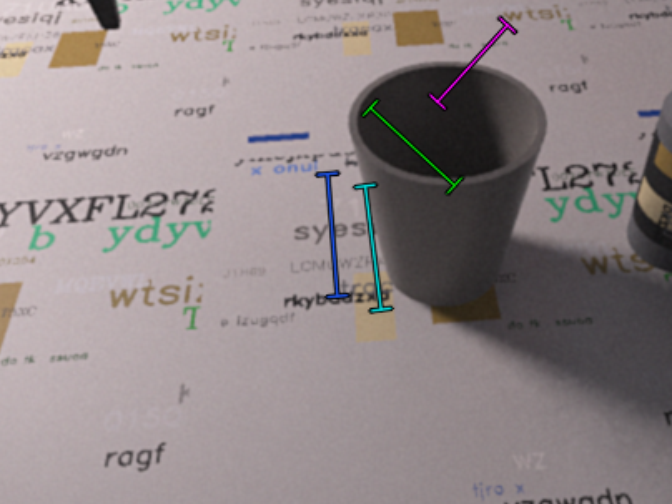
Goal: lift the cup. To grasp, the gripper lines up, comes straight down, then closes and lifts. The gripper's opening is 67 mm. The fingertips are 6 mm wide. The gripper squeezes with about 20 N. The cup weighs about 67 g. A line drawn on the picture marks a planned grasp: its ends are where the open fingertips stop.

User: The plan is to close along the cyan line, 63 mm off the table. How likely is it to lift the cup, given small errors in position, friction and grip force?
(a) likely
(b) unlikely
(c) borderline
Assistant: b
